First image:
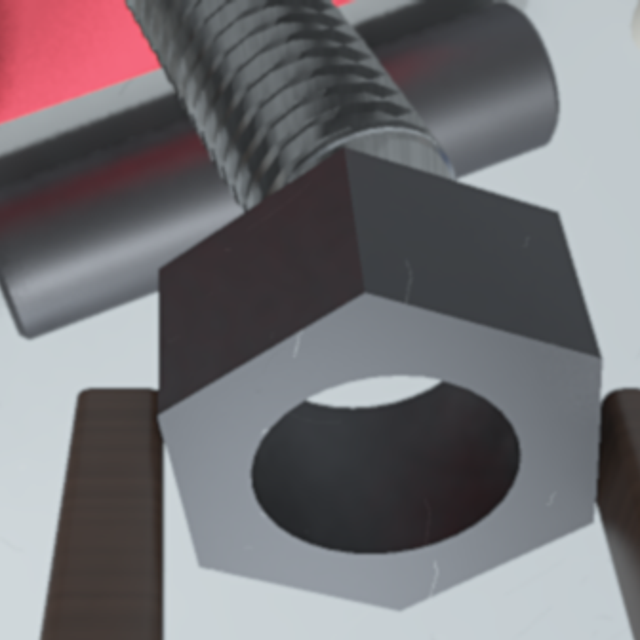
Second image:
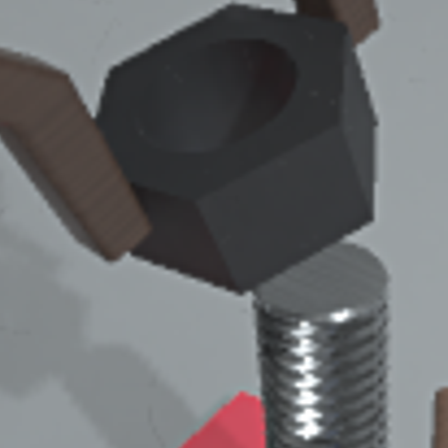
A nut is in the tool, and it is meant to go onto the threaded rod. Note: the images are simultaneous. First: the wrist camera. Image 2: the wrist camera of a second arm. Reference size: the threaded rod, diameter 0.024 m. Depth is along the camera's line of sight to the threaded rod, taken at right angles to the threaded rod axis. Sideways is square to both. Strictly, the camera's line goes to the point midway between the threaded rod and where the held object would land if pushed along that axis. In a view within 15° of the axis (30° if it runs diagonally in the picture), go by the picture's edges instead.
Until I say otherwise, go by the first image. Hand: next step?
Tilt the nut's tail end 15° right and 9° away from the camera, pivoting on its leading end. Move the nut 5.8 mm right and 8.1 mm away from the camera. Then slide it straight on.
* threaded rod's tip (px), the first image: (364,219)
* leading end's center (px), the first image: (363,322)
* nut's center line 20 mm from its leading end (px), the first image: (384,468)
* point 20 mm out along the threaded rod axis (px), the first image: (439,334)
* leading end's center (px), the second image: (256,188)
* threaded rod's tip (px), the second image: (320,275)
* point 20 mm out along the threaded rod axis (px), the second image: (316,174)
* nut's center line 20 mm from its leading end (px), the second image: (216,94)
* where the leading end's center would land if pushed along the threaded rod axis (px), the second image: (263,288)
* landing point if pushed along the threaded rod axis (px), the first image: (292,205)
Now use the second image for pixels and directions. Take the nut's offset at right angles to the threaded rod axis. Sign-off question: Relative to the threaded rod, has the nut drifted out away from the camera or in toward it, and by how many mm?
In toward the camera, 2.8 mm
